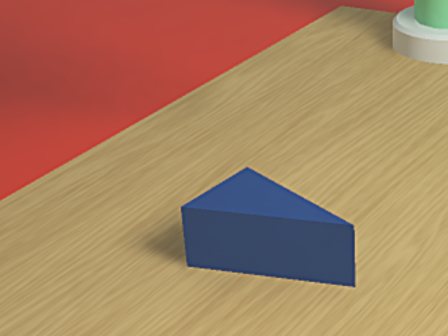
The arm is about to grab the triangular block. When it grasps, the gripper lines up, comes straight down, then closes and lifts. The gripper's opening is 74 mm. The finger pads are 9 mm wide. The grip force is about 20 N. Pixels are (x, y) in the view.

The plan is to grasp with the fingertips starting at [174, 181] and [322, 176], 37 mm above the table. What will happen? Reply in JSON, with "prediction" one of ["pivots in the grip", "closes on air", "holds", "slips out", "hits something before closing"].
{"prediction": "closes on air"}
